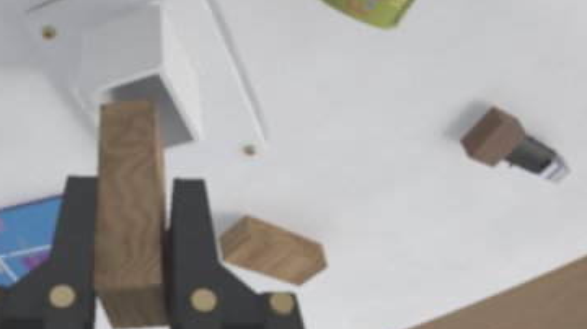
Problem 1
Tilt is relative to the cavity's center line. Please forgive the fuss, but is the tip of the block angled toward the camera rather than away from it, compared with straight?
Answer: Yes
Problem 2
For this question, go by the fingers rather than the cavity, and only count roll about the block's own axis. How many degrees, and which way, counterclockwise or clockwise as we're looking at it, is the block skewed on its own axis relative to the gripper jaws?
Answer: 9 degrees counterclockwise
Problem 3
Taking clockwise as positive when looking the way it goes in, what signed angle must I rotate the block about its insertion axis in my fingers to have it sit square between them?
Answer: 9°
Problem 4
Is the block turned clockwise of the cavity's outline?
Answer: Yes.
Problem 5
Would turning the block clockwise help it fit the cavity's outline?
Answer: No.
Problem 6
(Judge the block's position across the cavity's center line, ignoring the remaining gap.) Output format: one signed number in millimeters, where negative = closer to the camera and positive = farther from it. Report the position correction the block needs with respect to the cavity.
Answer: 7.2
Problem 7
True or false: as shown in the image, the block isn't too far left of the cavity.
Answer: False
